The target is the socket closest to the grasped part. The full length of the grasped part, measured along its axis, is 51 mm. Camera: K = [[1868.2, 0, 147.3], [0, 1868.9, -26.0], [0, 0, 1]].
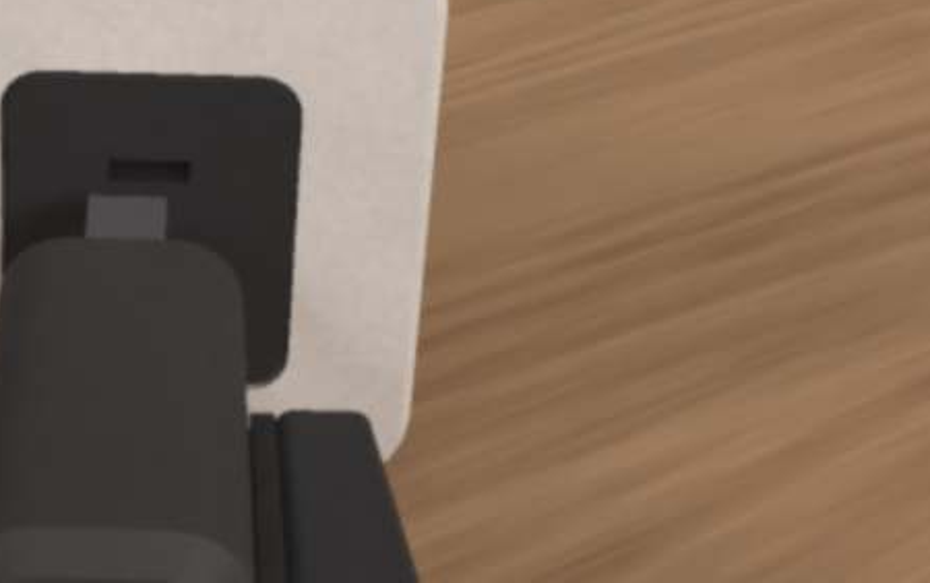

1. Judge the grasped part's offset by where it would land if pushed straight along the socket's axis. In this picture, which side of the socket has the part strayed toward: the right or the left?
It has strayed toward the left.

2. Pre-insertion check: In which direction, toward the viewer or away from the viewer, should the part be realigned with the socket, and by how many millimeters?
Toward the viewer, 1.1 mm

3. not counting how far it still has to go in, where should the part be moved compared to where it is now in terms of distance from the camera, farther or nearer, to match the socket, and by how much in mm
nearer, 1.1 mm

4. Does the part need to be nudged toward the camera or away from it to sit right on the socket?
Toward it
